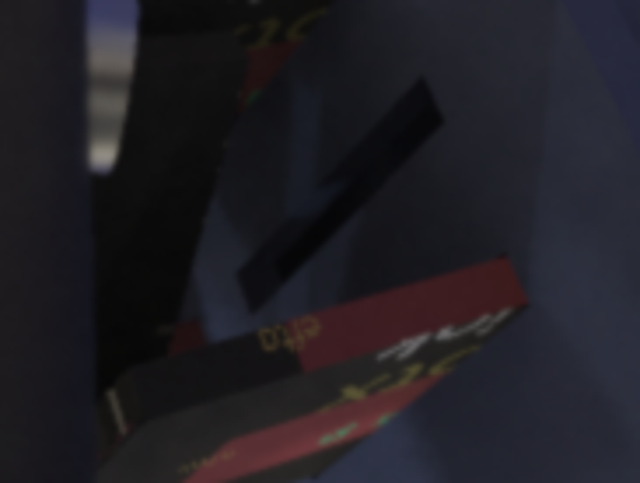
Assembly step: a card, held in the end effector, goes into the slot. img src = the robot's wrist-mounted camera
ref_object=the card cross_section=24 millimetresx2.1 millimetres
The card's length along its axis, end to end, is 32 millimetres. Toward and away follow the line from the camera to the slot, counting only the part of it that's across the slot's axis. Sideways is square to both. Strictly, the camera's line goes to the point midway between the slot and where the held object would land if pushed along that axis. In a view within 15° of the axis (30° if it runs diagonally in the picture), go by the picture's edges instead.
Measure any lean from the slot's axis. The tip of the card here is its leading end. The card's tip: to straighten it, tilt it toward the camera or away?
Away, by 2°.

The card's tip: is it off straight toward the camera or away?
Toward, by 2°.

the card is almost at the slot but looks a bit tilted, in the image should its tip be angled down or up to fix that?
its tip should be angled up.

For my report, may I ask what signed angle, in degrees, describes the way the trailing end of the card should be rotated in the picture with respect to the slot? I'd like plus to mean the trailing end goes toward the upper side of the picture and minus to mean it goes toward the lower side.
-6°

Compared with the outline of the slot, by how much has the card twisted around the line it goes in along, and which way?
Anticlockwise, 24°.

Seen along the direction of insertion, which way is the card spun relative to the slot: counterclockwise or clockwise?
It's spun counterclockwise.
